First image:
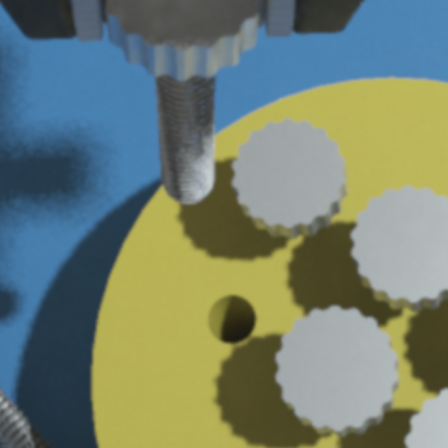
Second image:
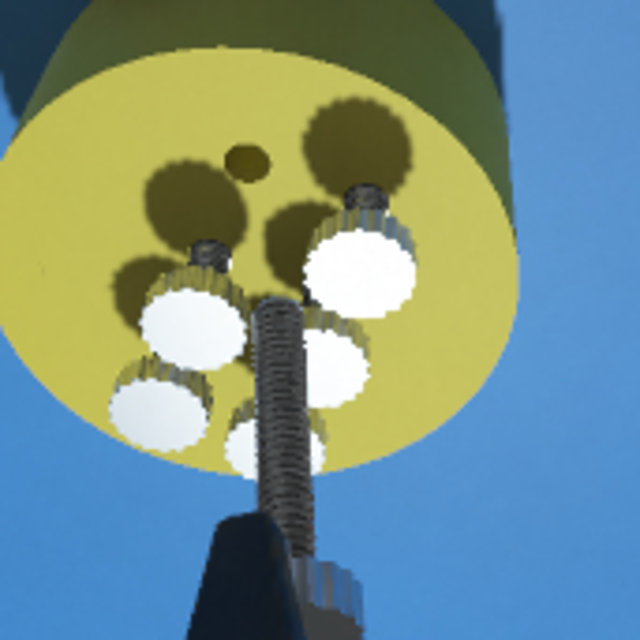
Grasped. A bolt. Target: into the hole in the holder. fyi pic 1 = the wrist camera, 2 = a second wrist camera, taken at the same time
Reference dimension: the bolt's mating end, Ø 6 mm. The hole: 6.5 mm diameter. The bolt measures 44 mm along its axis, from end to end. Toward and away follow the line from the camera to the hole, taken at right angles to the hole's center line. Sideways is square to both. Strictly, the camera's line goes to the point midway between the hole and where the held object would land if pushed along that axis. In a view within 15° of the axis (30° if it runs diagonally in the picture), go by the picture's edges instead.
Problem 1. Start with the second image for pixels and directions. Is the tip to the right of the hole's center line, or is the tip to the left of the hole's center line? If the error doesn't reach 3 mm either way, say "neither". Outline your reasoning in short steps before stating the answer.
Tip at (278, 313), hole at (247, 163)
Gap along the axis ≈ 35.0 mm
Pushed straight in, it lands at (303, 152)
Its miss has a component of 53.6 px to the right
Scale that way ≈ 7.31 px/mm
Offset = 53.6 / 7.31 = 7.3 mm
So: right
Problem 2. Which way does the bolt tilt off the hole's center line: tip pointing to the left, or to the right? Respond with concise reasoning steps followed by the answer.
Tip at (278, 313)
30 mm back along its center line: (285, 525)
If it were straight, that would be at (248, 499)
The difference has a component of 42.8 px to the right
At about 10.09 px/mm, that's 42.8 / 10.09 = 4.2 mm
Its rear end leans asin(4.2 / 30) = 8° that way, so its tip points to the left
So: left
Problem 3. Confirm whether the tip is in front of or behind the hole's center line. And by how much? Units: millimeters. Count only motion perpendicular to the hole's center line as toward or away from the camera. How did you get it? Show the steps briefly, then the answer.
The second image: tip at (278, 313), hole at (247, 163)
The first image: tip at (187, 180), hole at (232, 319)
Let g be the gap along the axis, d the offset away from the second image's camera, and s the offset to the right in the second image
s ≈ 7.3 mm
In the second image it looks 16.3 mm out along the axis: 0.55 g + 0.83 d - 0.03 s = 16.3
In the first image it looks 15.5 mm out along the axis: 0.25 g - 0.8 d + 0.55 s = 15.5
Solving: g = 35.1 mm, d = -3.4 mm
So: in front, 3.4 mm
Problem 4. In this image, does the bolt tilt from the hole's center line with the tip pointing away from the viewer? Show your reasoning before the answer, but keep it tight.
Tip at (278, 313)
30 mm back along its center line: (285, 525)
If it were straight, that would be at (248, 499)
The difference has a component of 21.7 px away from the viewer
At about 6.65 px/mm, that's 21.7 / 6.65 = 3.3 mm
Its rear end leans asin(3.3 / 30) = 6° that way, so its tip points toward the viewer
So: no
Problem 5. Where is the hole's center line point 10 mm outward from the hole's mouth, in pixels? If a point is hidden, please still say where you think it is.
(238, 204)
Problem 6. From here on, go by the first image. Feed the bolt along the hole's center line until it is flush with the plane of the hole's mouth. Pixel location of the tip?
(230, 259)
